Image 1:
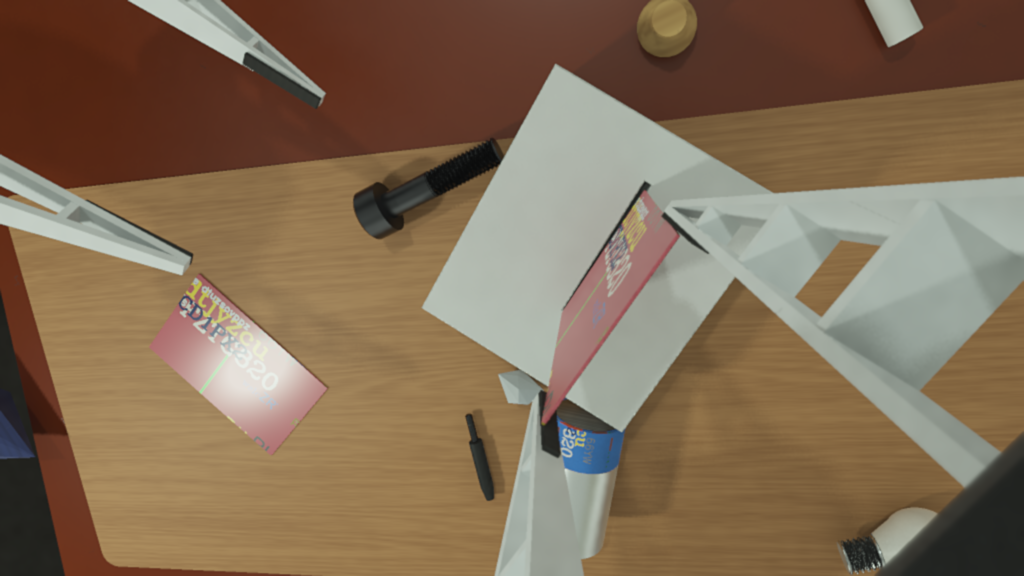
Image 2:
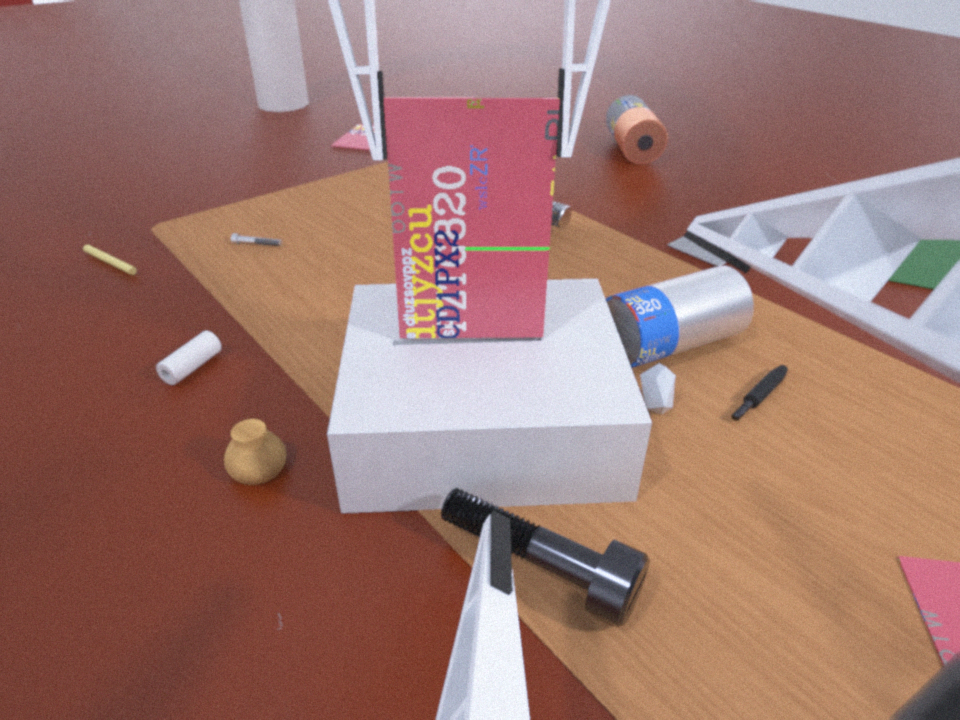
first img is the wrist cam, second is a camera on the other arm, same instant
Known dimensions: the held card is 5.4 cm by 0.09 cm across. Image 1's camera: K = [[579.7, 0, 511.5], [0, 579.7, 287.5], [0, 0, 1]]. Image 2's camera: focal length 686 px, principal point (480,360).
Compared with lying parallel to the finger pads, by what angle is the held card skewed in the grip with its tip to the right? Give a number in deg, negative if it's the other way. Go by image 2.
-0.8
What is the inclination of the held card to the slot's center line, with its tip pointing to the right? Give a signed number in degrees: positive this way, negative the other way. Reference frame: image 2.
-0.5
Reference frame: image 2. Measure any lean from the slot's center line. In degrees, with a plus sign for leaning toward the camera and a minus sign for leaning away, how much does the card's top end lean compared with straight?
-3.5°
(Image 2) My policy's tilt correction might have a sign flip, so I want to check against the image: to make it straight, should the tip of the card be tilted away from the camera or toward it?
The tip should be tilted away from the camera.
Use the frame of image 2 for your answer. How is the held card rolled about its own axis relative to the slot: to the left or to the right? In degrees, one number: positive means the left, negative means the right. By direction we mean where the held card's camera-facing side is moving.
1.4
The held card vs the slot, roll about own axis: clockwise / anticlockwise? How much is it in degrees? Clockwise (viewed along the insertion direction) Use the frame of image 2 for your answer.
1.4° clockwise
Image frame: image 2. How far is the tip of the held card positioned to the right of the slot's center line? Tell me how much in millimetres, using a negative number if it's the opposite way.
2
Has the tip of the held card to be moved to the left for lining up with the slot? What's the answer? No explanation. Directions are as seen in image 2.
yes
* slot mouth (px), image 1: (605,249)
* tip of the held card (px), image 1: (602,254)
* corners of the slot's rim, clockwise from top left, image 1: (644,180), (651,184), (568,313), (562,309)
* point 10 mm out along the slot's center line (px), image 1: (604,254)
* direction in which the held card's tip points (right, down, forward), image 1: [0.14, -0.27, 0.95]
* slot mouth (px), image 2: (467,340)
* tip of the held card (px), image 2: (471,337)
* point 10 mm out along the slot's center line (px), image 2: (466,318)
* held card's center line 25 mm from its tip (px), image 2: (471,277)
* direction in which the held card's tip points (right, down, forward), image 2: [-0.01, 0.84, 0.54]
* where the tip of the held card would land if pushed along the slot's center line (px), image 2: (471,340)
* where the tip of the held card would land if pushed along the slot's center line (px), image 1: (602,253)
